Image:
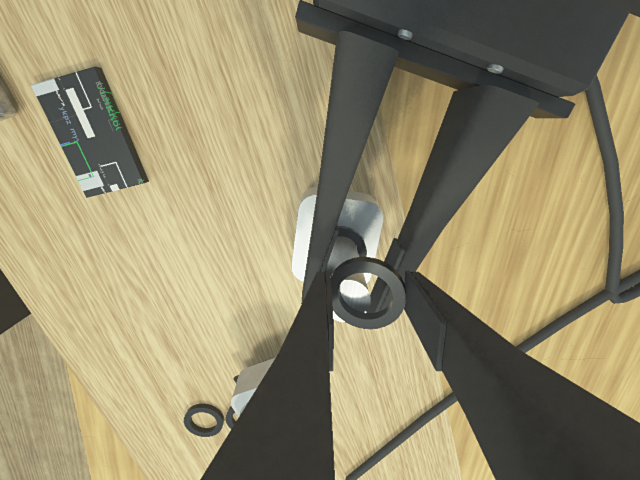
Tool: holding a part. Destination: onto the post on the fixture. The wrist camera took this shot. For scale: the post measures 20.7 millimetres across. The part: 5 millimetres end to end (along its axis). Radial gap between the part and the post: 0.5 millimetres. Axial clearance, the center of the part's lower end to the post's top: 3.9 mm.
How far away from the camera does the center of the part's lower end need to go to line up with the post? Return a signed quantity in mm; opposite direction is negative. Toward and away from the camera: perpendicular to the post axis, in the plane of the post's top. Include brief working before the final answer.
Leading end at x=366, y=290, post at x=346, y=301
Gap along the axis ≈ 3.9 mm
Pushed straight on, it lands at x=365, y=286
Its miss has a component of 11.5 px closer to the camera
Scale that way ≈ 2.07 px/mm
Offset = 11.5 / 2.07 = 5.6 mm
Final answer: 5.6
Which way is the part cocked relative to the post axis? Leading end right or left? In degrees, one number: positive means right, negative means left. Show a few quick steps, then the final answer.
Leading end at x=366, y=290
10 mm back along its center line: x=363, y=304
If it were straight, that would be at x=369, y=303
The difference has a component of 6.4 px left
At about 2.62 px/mm, that's 6.4 / 2.62 = 2.4 mm
Its back end leans asin(2.4 / 10) = 14° that way, so its leading end points right
Final answer: 14
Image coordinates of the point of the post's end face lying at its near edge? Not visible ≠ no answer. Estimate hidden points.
x=342, y=280
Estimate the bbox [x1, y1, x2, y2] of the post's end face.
[322, 279, 370, 322]
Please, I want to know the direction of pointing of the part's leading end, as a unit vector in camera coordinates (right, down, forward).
[0.24, -0.39, 0.89]
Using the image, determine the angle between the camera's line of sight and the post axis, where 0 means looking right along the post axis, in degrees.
31 degrees
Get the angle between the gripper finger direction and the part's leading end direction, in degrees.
16 degrees
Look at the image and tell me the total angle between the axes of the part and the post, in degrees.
14 degrees
